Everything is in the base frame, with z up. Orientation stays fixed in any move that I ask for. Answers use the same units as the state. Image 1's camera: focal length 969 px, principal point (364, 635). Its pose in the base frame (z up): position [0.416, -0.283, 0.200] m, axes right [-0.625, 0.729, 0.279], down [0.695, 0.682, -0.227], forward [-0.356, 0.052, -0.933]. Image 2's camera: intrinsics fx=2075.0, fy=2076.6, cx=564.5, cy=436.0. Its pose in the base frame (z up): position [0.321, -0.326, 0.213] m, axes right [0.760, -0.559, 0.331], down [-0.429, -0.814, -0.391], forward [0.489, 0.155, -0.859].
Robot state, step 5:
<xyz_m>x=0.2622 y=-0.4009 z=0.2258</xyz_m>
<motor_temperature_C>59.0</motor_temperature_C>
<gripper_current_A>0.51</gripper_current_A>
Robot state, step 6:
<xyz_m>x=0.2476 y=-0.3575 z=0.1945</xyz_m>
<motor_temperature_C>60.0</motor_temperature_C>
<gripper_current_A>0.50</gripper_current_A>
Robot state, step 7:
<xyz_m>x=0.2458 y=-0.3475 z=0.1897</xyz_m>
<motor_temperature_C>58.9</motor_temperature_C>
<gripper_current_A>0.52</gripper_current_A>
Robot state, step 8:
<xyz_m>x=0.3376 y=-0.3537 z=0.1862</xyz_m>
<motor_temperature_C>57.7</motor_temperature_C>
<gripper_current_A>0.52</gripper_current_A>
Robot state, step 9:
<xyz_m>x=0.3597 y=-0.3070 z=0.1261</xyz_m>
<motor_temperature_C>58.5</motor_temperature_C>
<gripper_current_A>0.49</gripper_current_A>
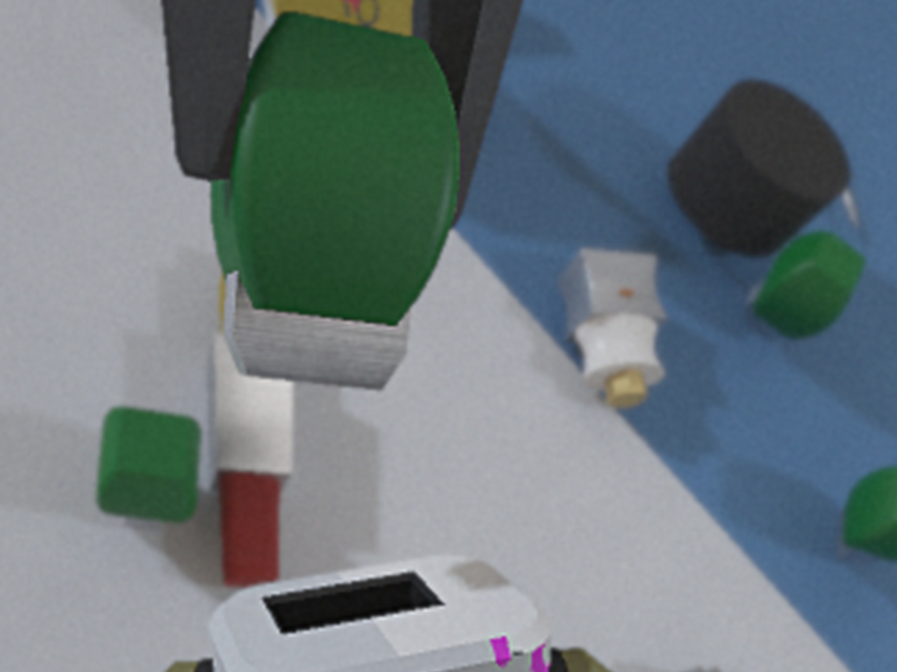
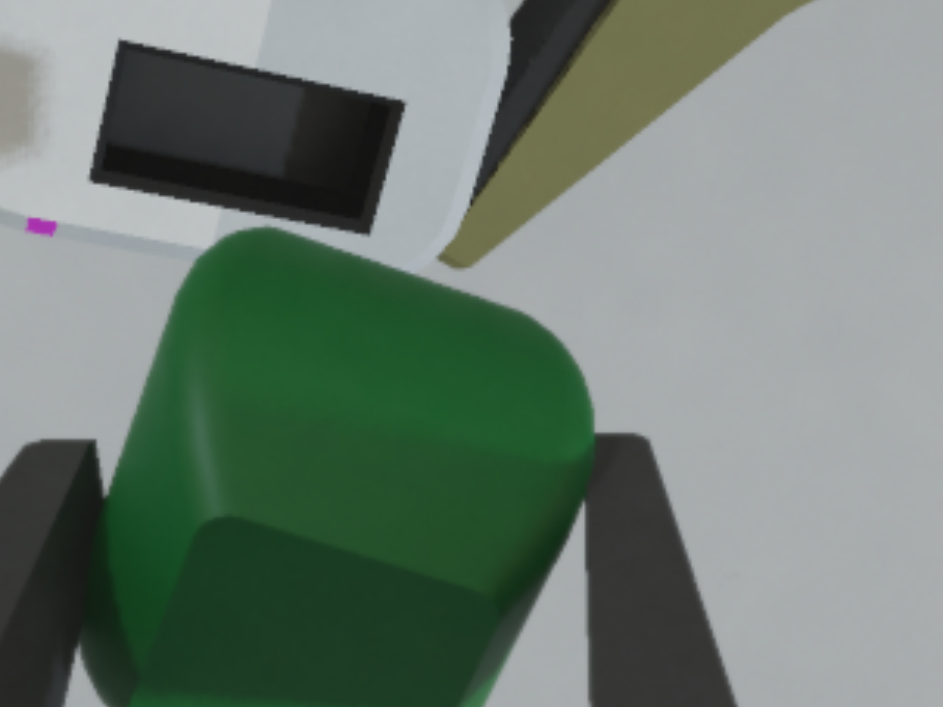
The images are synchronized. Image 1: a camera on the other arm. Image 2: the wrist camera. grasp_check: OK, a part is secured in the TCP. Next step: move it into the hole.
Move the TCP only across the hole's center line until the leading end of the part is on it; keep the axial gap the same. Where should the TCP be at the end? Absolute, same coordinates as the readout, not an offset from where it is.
x=0.3575 y=-0.3048 z=0.1269
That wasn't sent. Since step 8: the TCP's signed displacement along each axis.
x=0.0221 y=0.0467 z=-0.0601
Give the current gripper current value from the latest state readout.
0.49 A
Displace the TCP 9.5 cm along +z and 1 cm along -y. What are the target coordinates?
x=0.3597 y=-0.3170 z=0.2211
